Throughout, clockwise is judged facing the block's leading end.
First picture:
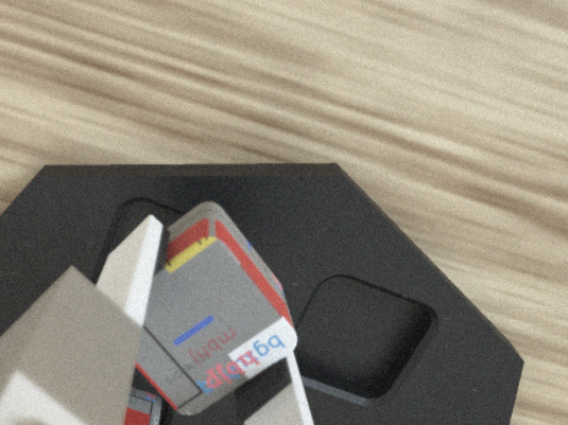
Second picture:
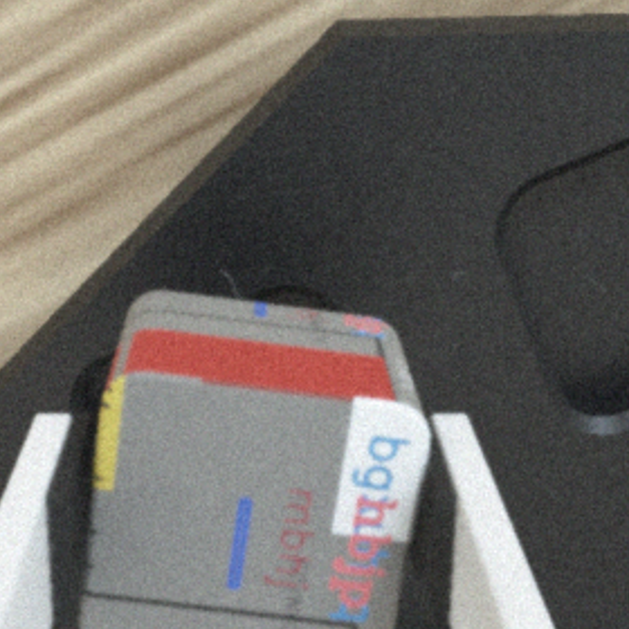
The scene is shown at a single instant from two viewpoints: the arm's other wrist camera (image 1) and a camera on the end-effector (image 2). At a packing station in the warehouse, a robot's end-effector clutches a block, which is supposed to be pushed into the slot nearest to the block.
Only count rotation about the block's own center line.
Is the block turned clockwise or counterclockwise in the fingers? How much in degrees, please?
counterclockwise, 8°
